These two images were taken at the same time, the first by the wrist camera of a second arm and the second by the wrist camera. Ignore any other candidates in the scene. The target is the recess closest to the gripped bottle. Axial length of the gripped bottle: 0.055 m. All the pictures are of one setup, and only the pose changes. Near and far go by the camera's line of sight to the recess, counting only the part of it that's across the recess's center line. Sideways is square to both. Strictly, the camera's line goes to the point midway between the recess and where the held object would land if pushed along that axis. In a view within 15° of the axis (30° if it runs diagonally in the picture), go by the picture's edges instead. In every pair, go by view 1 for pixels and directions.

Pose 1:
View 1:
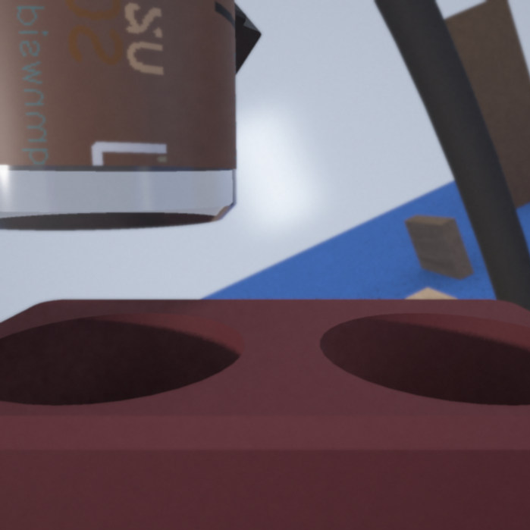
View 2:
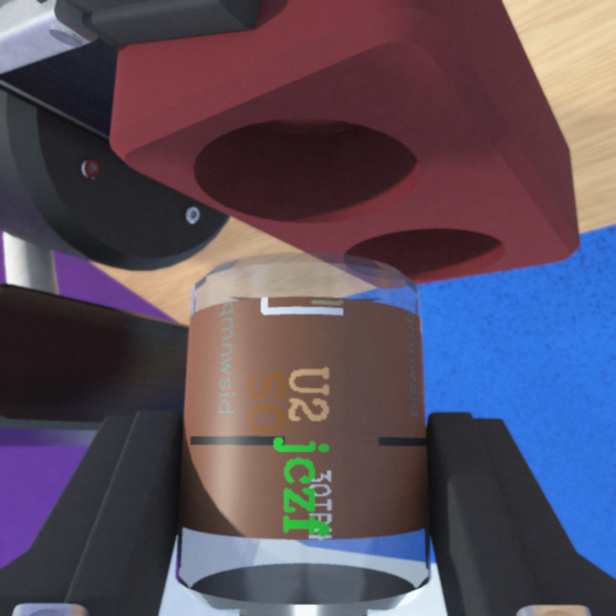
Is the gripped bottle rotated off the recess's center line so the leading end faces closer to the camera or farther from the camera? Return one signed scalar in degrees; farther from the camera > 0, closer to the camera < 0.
0

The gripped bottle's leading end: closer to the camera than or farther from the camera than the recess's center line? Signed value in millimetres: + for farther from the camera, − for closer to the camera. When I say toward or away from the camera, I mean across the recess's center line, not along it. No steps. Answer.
0
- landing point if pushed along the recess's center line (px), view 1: (113, 347)
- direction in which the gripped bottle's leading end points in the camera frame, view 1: [0.00, 0.98, 0.18]

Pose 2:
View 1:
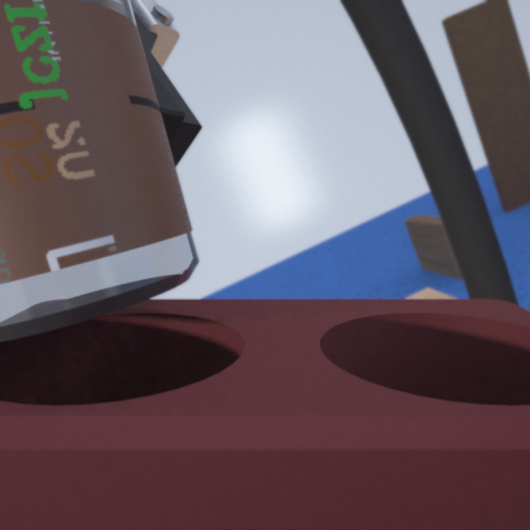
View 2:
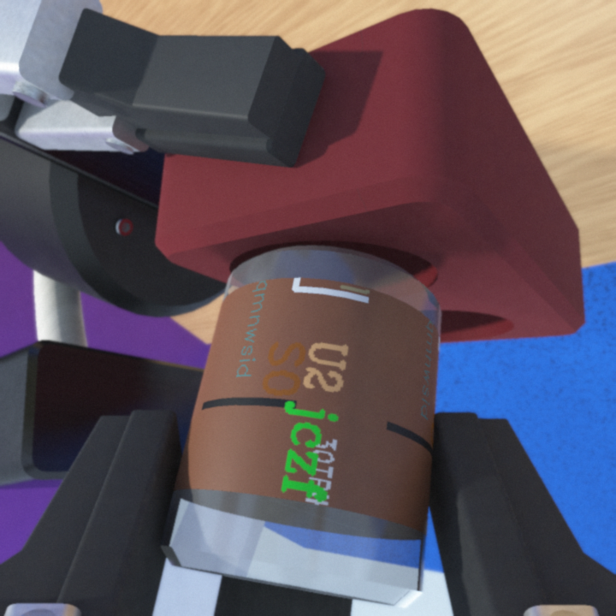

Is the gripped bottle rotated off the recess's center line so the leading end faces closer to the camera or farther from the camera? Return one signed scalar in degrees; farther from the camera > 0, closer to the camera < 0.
-6

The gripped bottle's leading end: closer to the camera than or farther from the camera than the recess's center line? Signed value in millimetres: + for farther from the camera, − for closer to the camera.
+5
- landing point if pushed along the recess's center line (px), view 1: (87, 339)
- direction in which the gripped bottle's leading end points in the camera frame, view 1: [0.24, 0.96, 0.15]

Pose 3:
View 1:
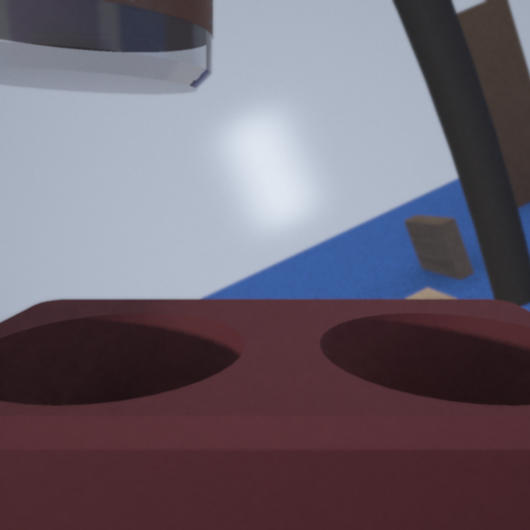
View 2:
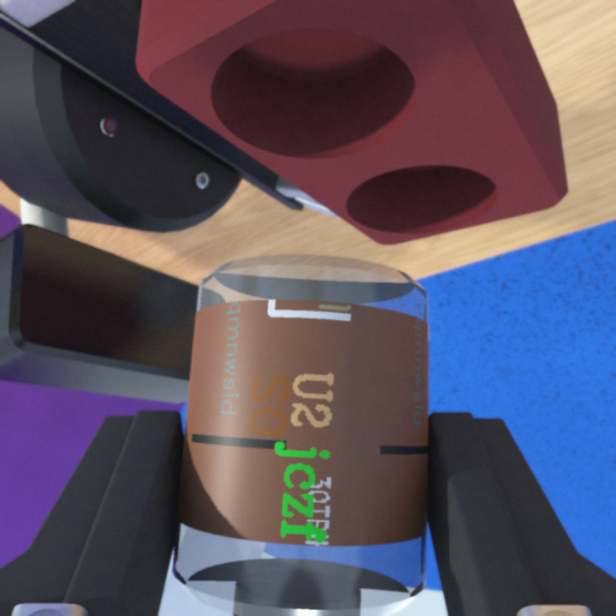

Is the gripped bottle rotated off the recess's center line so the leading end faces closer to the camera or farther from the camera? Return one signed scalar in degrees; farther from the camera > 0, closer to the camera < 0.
+5

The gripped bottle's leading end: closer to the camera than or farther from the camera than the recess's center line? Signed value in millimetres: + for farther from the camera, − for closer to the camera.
+3
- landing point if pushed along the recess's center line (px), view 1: (95, 341)
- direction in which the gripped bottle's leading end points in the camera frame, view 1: [-0.04, 0.96, 0.26]

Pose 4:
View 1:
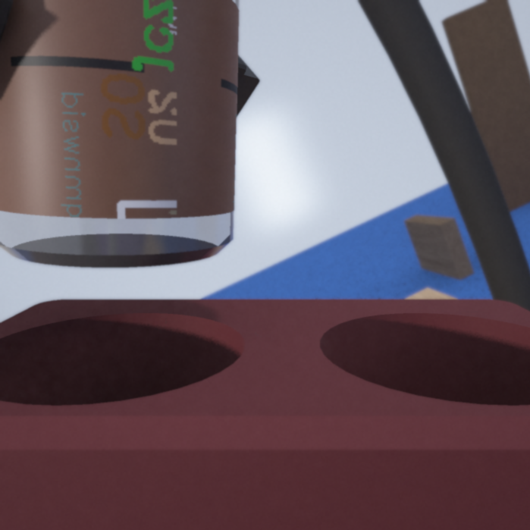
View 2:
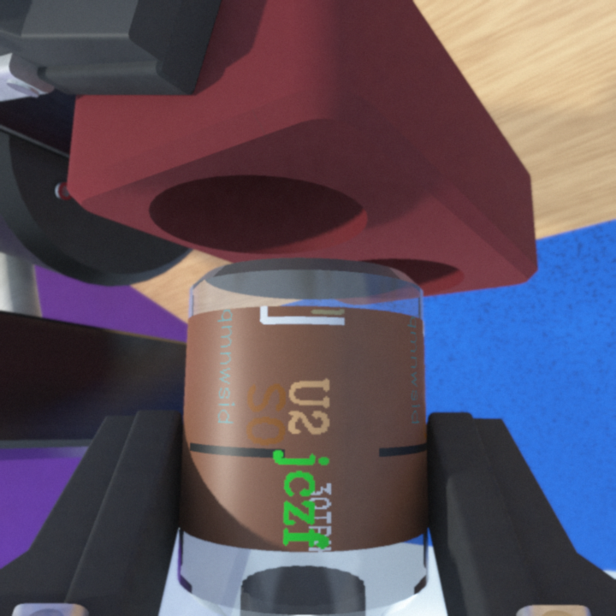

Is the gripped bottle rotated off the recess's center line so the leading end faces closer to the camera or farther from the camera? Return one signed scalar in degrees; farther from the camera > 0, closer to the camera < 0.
+2

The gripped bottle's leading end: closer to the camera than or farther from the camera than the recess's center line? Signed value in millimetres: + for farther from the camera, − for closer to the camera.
+11
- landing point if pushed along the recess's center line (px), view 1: (125, 325)
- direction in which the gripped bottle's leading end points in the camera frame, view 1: [-0.04, 0.98, 0.21]

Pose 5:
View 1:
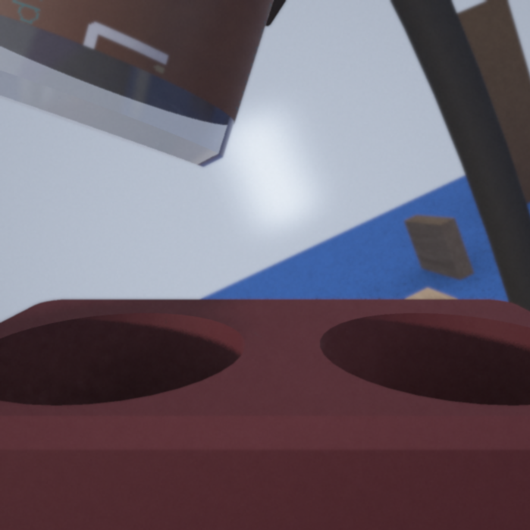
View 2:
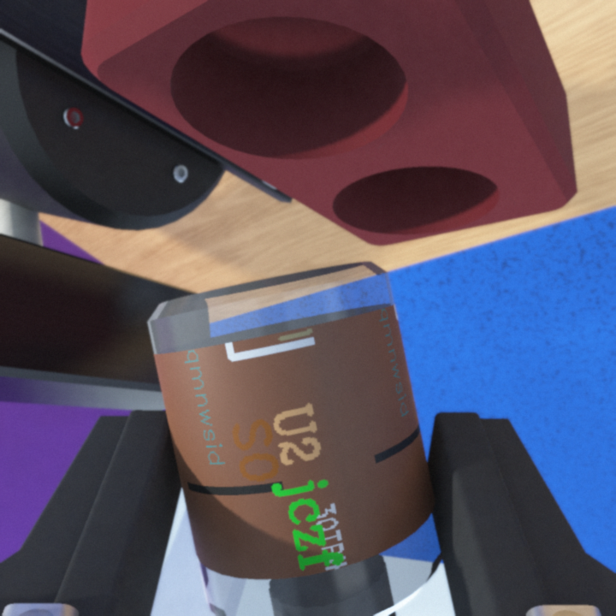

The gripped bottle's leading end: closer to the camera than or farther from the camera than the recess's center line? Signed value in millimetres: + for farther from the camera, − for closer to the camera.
-2
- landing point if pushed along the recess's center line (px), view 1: (97, 354)
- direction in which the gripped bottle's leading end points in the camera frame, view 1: [-0.32, 0.94, 0.14]
